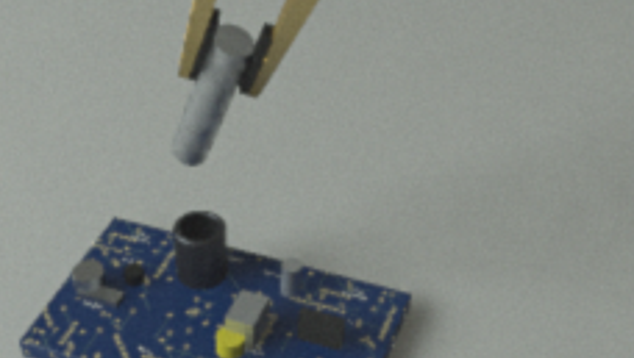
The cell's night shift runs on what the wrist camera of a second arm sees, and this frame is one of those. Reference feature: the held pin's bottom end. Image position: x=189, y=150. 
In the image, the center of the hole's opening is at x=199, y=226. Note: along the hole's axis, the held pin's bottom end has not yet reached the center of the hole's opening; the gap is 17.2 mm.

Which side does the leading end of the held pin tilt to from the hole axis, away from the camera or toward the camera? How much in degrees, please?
15 degrees away

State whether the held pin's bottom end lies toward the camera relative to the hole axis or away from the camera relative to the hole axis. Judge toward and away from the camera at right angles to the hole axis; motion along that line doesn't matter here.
Away

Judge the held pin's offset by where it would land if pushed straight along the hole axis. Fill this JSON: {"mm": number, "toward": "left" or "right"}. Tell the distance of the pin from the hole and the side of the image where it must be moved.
{"mm": 1.3, "toward": "right"}

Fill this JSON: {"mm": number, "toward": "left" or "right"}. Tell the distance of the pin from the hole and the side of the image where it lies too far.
{"mm": 1.3, "toward": "left"}

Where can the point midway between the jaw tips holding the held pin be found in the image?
x=218, y=82

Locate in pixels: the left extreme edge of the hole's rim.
x=179, y=227

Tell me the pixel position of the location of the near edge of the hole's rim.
x=200, y=239

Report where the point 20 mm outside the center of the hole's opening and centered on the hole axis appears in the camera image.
x=195, y=154

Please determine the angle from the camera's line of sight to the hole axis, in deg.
51

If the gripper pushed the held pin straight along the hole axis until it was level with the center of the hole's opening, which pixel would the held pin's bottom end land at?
x=193, y=211
